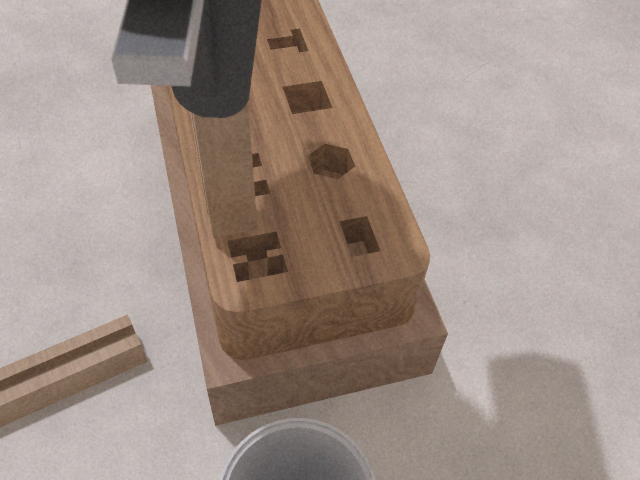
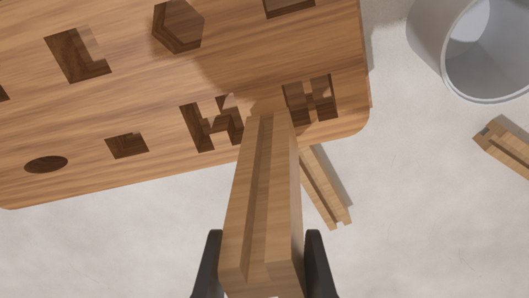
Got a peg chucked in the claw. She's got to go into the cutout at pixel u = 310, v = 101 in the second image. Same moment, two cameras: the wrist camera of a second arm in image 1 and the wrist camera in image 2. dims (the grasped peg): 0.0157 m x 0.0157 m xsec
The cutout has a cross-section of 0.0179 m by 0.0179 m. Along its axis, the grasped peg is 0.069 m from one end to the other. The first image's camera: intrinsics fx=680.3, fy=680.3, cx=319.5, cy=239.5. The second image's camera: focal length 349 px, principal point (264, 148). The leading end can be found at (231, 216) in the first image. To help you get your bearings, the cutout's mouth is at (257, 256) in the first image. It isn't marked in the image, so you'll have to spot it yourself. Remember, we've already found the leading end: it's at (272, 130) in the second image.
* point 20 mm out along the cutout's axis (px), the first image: (255, 220)
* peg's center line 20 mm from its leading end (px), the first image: (226, 178)
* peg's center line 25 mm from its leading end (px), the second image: (270, 168)
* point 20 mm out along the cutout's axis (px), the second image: (316, 126)
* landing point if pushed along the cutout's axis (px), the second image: (272, 125)
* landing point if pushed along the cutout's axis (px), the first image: (231, 224)

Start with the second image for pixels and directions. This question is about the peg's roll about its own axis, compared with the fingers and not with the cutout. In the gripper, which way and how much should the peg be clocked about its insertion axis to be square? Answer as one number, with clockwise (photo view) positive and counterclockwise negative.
15°

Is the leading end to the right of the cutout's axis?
no

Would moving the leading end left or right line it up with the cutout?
right

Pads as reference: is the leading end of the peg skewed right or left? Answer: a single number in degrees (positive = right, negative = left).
3

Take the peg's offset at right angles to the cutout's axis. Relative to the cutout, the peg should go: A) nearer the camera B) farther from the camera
A

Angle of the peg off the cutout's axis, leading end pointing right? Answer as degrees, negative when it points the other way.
2

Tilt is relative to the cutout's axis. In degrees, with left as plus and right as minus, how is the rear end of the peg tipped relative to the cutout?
+2°

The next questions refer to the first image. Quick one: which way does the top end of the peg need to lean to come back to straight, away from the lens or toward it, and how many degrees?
Toward the lens, 2°
